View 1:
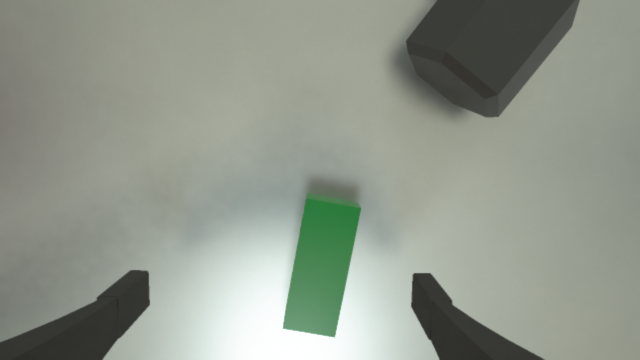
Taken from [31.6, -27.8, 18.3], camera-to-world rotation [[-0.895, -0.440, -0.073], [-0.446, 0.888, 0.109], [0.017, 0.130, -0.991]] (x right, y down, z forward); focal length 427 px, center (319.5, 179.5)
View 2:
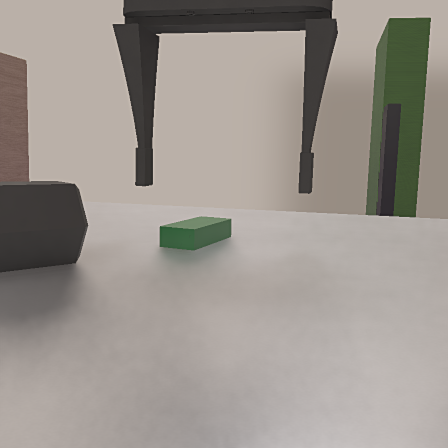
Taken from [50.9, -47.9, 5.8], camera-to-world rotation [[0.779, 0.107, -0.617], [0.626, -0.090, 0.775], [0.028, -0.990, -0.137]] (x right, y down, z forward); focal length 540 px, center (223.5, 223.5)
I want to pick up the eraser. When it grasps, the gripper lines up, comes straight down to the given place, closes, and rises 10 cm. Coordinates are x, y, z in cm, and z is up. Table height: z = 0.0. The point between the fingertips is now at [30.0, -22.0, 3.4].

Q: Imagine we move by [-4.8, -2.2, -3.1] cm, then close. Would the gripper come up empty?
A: Yes.

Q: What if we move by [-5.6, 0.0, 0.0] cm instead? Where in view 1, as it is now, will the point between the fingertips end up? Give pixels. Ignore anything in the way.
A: [416, 352]

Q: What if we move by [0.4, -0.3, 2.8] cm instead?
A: [265, 310]

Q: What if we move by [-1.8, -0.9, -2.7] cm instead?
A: [333, 264]
